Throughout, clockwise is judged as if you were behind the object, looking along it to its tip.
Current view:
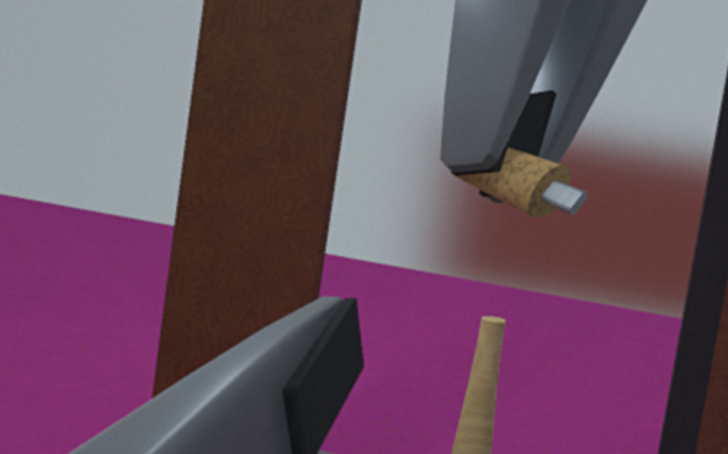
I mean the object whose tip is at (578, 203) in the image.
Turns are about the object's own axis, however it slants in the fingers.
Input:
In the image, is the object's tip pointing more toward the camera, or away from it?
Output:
Toward
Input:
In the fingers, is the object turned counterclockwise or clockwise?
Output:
Counterclockwise
